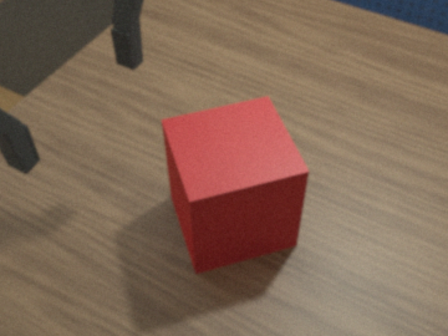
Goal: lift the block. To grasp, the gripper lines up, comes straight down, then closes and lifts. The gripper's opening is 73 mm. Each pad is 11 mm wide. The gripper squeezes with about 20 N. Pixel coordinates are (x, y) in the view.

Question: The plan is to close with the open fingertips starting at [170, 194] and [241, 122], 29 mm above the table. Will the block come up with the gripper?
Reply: No.
